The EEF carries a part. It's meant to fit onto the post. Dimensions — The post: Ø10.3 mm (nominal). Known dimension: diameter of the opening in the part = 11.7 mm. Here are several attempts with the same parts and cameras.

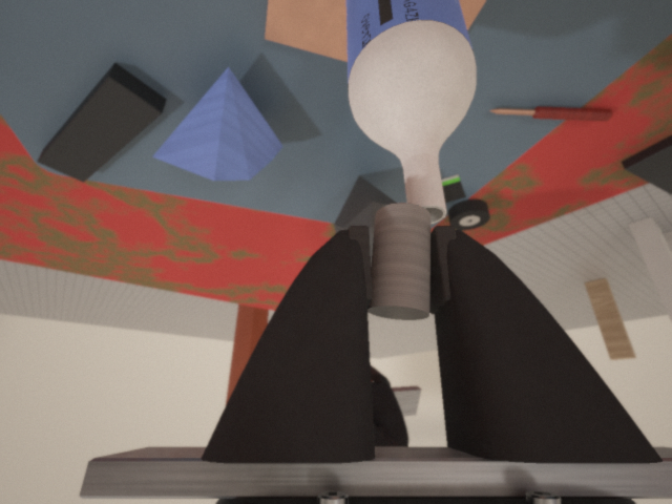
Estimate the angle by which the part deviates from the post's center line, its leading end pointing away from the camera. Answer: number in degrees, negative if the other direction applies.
-1.5
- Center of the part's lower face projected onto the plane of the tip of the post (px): (402, 212)

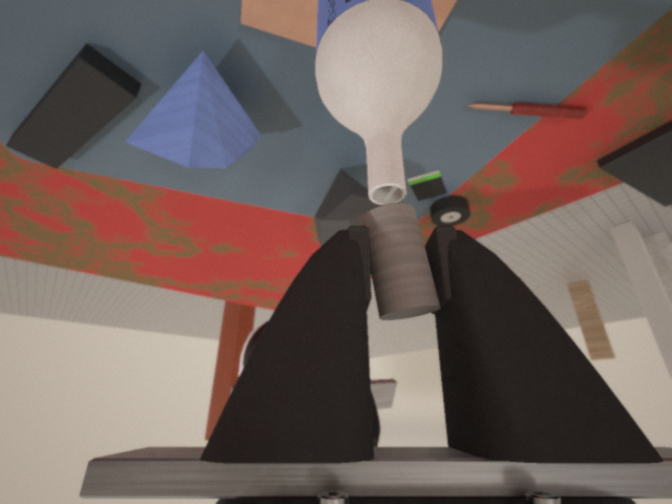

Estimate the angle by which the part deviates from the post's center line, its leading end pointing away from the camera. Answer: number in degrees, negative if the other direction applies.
-5.2
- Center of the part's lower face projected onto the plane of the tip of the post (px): (386, 198)

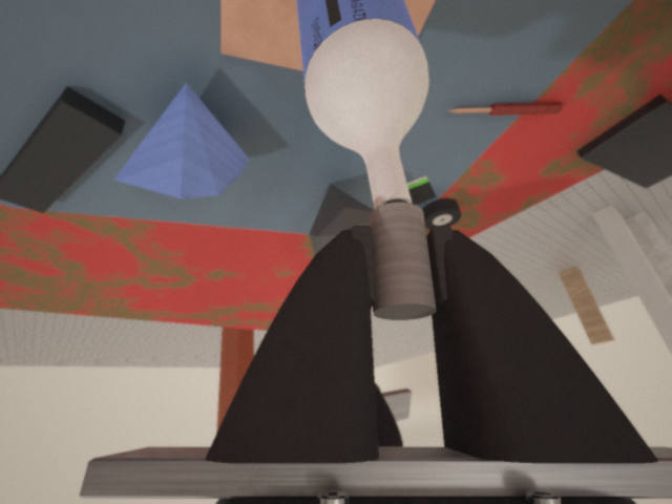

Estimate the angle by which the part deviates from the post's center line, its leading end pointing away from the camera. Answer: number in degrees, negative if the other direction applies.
-0.5
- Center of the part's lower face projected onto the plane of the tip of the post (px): (393, 208)

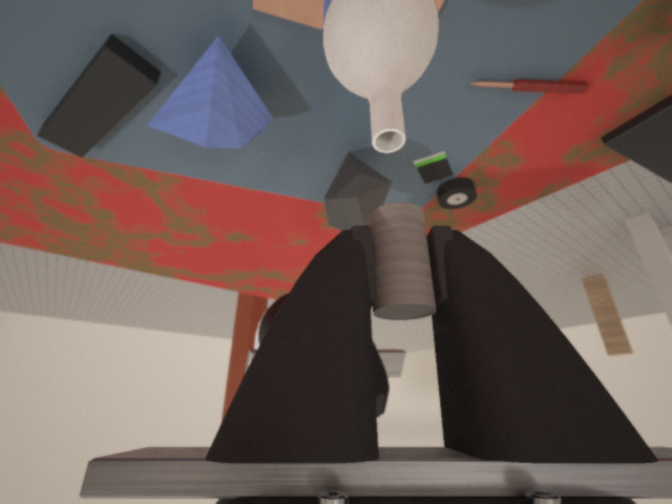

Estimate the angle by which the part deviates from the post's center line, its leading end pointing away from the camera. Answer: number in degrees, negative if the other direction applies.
0.0
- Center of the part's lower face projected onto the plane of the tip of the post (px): (388, 141)

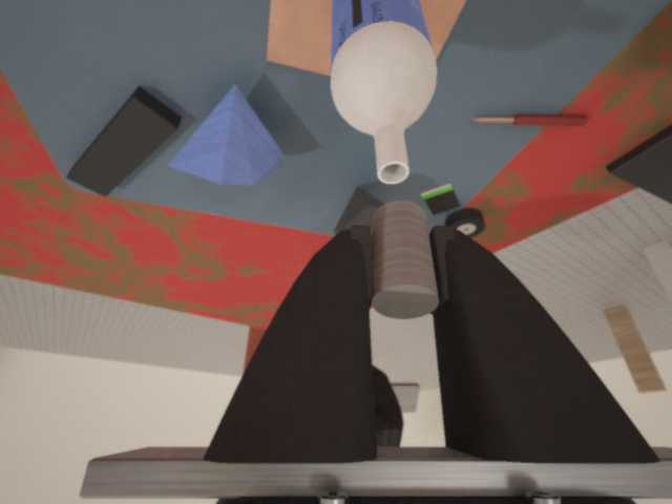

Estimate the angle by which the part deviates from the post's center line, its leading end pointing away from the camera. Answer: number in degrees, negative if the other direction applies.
9.2
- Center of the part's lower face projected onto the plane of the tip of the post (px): (391, 161)

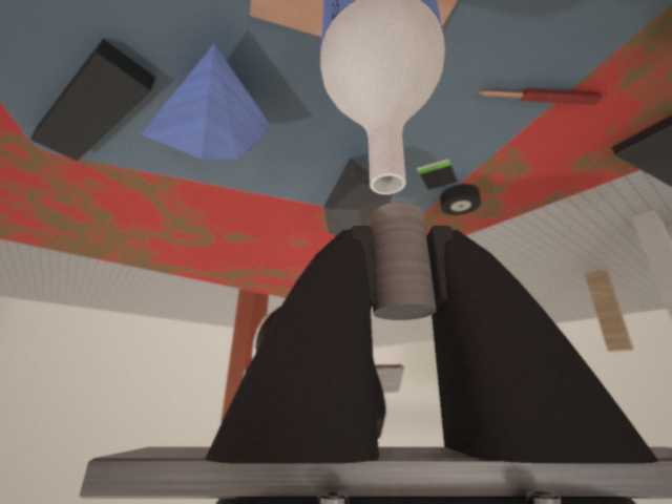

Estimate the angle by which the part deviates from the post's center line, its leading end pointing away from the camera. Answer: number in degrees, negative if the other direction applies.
1.6
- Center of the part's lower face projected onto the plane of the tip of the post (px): (393, 183)

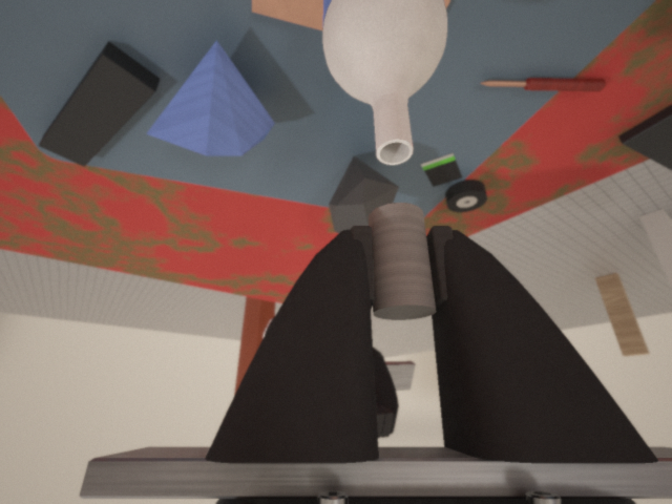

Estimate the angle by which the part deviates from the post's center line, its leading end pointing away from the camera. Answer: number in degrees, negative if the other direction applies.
-1.1
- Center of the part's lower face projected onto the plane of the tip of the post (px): (390, 165)

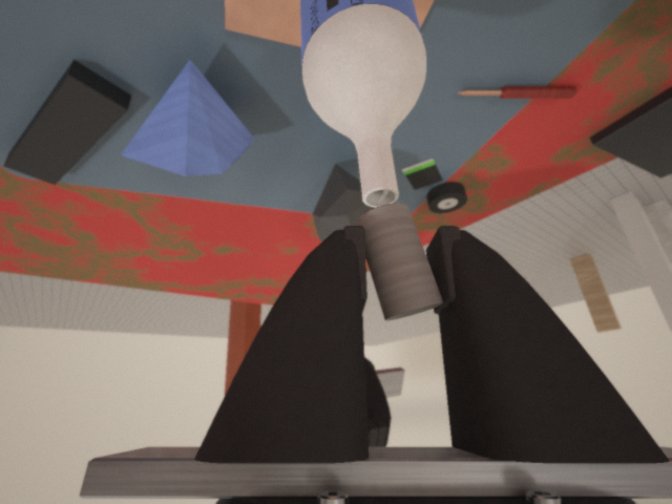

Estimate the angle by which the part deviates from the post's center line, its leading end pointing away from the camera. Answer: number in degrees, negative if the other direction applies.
-7.1
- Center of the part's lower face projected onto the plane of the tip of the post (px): (378, 194)
